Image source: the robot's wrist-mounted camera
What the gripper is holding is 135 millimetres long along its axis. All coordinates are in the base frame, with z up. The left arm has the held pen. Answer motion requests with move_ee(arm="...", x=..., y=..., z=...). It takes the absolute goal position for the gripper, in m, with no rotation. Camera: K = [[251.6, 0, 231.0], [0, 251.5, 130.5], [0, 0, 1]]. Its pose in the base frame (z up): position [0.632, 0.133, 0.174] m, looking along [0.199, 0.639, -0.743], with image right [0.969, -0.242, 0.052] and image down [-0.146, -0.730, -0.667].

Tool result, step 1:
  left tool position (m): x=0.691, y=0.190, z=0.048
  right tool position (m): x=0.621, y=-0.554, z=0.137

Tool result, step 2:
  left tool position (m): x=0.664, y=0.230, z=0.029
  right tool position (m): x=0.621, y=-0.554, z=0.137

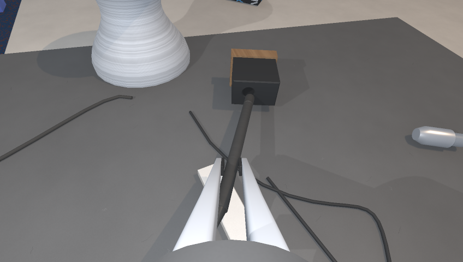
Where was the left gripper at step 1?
x=0.691, y=0.190, z=0.048
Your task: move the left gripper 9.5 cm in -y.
move_ee(arm="left", x=0.664, y=0.135, z=0.029)
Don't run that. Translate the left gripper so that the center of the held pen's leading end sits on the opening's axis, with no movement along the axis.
move_ee(arm="left", x=0.662, y=0.231, z=0.034)
